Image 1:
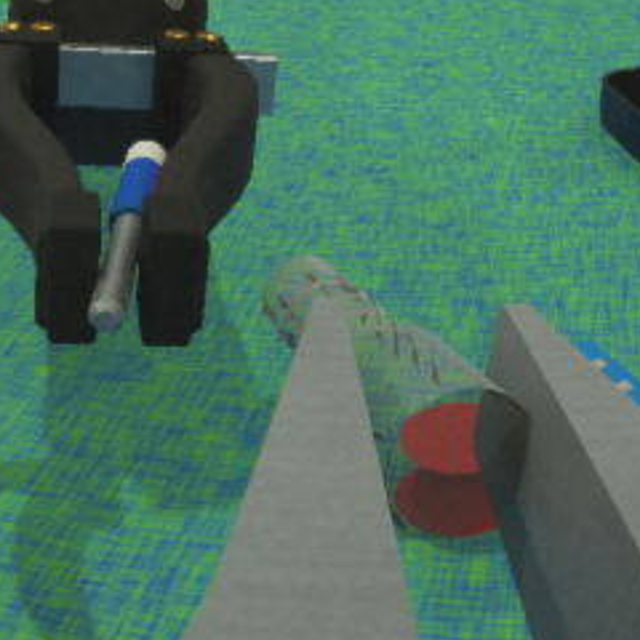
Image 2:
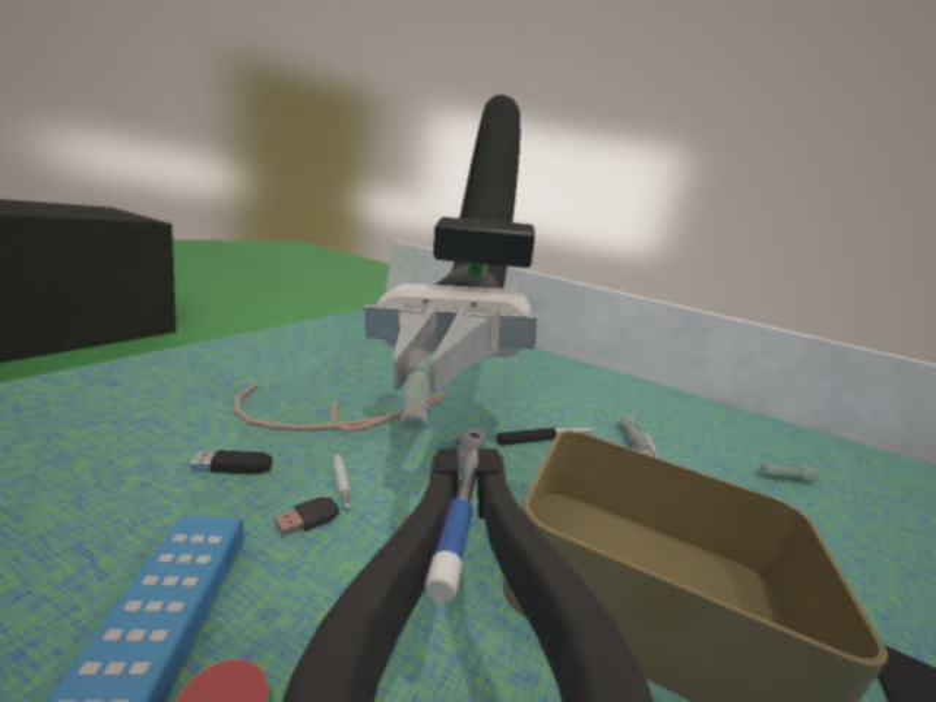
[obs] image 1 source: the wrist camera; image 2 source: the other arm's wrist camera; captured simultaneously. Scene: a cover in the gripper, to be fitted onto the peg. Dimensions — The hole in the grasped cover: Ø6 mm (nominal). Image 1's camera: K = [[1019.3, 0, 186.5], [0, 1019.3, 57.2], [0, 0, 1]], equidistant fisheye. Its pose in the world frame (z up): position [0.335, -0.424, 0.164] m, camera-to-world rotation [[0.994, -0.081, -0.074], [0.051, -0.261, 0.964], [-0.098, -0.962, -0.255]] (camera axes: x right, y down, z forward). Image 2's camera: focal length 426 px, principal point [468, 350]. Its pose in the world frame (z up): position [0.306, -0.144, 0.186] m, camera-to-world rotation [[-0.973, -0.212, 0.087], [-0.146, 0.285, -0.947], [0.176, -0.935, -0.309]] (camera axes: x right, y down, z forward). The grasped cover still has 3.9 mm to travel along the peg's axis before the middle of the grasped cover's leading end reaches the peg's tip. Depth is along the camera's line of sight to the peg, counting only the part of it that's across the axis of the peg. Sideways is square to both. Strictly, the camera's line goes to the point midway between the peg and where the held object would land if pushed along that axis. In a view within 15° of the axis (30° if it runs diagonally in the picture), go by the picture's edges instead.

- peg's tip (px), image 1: [105, 320]
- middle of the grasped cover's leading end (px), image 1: [300, 294]
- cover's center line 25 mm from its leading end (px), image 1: [358, 357]
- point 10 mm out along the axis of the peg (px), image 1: [96, 355]
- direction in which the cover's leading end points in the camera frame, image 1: [-0.16, -0.07, 0.99]
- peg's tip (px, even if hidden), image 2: [474, 454]
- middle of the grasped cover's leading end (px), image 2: [413, 425]
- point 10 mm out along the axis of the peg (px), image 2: [477, 442]
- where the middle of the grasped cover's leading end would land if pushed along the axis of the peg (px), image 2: [410, 430]
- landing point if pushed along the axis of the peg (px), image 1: [299, 281]
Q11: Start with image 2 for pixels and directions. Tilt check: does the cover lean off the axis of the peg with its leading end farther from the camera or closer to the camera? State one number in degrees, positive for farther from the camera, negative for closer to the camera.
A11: 7
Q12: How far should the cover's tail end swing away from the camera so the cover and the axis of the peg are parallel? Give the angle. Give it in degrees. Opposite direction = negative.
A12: 7
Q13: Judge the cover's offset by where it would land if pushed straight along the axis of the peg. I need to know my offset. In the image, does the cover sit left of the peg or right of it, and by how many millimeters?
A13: Left of it, 28 mm
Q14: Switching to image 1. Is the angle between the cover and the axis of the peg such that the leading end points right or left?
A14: left
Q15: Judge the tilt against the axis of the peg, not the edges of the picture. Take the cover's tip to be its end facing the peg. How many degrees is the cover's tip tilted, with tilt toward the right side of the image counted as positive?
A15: -11°
